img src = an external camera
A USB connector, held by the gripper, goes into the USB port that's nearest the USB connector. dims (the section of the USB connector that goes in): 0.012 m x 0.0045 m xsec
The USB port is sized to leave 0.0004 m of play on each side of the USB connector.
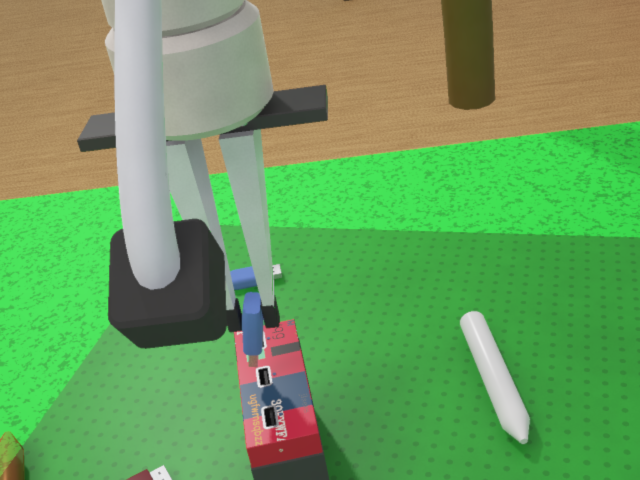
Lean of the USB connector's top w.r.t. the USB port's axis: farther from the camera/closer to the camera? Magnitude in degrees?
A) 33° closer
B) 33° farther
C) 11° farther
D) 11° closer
D

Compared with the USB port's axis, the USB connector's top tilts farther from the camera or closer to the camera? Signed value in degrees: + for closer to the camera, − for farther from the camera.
11

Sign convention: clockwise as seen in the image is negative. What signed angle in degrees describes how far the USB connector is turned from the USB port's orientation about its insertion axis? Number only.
-10

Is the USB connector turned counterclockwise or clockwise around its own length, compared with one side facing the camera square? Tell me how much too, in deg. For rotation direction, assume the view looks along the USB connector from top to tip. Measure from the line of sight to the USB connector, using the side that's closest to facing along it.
Clockwise, 5°

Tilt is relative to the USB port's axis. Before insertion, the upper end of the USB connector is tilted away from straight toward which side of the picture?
Right

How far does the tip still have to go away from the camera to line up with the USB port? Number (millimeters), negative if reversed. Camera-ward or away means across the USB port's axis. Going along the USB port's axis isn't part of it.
-2
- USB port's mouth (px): (264, 376)
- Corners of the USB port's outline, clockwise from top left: (257, 369), (267, 367), (270, 383), (260, 386)
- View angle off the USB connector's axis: 39°
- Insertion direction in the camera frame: [0.15, 0.82, 0.55]
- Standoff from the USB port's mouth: 12 mm
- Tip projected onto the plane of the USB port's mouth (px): (258, 375)
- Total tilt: 14°
